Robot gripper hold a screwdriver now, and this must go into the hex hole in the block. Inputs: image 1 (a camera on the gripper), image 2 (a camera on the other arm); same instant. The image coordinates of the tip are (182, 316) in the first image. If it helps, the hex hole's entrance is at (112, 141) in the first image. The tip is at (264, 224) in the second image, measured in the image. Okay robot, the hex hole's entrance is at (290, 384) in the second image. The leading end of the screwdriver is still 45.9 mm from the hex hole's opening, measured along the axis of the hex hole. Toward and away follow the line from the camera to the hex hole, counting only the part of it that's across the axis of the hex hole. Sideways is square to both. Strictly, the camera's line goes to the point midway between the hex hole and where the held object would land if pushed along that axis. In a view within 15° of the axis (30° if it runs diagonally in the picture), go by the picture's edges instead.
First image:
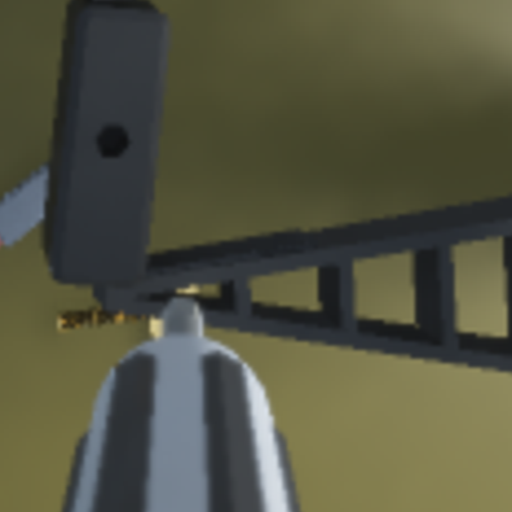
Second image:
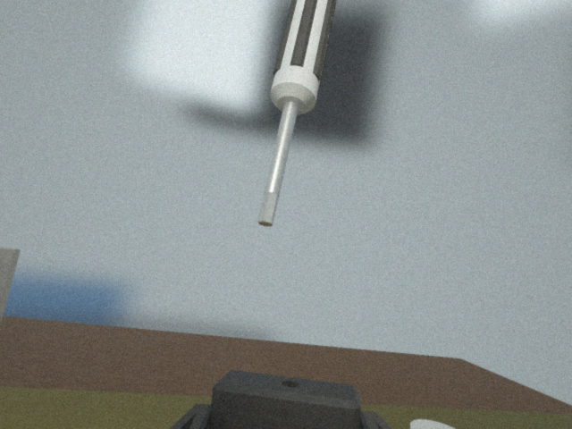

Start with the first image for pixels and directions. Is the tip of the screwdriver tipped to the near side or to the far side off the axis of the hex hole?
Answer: far side
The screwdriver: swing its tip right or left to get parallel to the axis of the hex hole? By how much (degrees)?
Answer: 5 degrees left
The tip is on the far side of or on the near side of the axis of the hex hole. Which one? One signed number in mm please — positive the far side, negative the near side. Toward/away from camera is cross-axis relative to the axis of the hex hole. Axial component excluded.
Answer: +10.0
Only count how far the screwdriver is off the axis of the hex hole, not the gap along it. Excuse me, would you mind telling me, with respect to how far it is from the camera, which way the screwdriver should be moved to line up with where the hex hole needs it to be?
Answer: Nearer the camera
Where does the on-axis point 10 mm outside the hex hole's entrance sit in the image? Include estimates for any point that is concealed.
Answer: (122, 157)
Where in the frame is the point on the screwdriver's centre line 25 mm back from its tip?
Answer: (181, 368)
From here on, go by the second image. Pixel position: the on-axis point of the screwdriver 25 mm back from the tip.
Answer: (280, 153)
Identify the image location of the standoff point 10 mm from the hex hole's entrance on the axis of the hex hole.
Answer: (292, 347)
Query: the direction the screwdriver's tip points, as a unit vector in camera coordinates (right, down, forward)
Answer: [-0.19, 0.93, -0.31]
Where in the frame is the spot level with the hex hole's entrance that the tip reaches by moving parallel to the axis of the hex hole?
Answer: (254, 383)
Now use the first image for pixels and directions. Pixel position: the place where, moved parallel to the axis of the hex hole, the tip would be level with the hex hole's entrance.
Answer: (127, 210)
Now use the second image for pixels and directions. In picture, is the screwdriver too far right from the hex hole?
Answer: No
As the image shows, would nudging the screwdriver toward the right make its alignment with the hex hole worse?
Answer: No
